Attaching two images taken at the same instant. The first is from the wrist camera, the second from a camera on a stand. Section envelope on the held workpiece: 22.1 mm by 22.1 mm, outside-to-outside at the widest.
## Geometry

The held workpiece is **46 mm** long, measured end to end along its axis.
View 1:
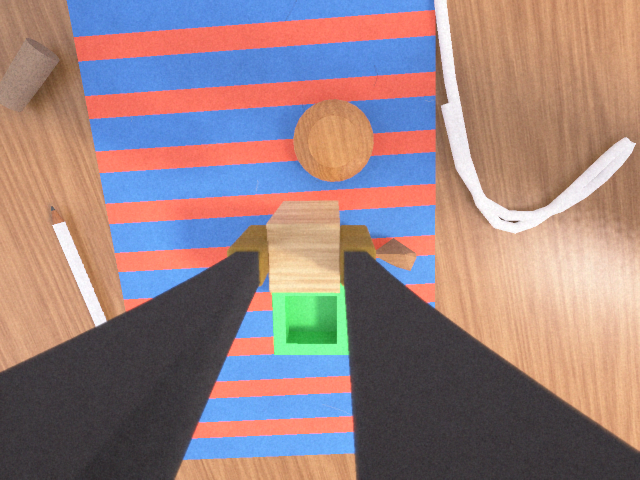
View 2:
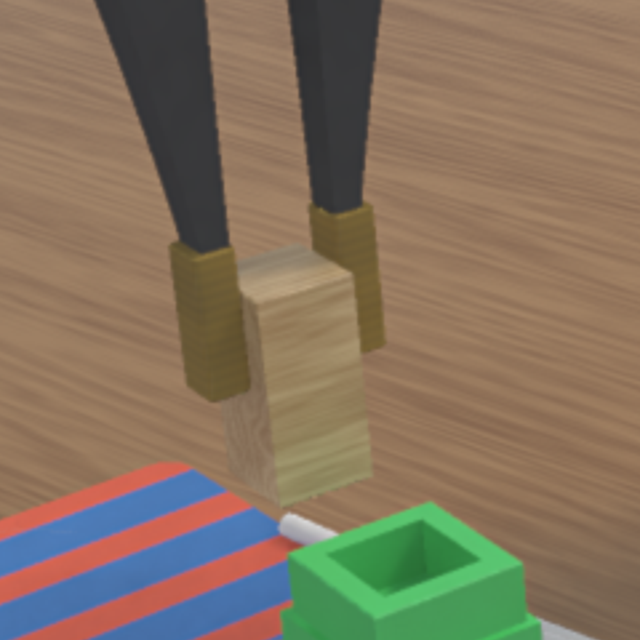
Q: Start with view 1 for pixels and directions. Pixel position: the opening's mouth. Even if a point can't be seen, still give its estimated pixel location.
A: (311, 320)
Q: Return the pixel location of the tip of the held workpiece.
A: (311, 227)
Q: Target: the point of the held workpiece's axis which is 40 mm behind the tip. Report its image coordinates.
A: (305, 253)
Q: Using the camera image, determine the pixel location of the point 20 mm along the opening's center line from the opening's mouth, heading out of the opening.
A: (308, 341)
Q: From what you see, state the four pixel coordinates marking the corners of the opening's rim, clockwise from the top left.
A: (284, 295), (337, 295), (337, 343), (286, 343)
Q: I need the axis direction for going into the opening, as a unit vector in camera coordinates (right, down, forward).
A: [0.02, -0.25, 0.97]
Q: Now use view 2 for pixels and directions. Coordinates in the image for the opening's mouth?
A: (403, 557)
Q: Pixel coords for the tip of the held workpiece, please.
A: (300, 474)
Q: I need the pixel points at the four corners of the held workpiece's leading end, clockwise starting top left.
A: (228, 472), (319, 441), (373, 477), (280, 509)
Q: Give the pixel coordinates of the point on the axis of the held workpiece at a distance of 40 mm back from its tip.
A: (281, 299)
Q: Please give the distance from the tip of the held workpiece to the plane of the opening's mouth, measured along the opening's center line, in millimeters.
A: 1.7 mm
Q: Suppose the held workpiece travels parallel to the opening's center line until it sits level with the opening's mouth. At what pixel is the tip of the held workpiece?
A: (301, 482)
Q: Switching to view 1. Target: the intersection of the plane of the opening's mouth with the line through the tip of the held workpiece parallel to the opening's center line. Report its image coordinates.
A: (311, 226)
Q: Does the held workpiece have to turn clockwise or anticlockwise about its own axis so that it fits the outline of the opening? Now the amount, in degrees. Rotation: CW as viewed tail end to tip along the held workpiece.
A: 0°
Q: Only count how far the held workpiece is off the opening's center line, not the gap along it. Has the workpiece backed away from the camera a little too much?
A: No
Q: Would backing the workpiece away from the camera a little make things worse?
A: No
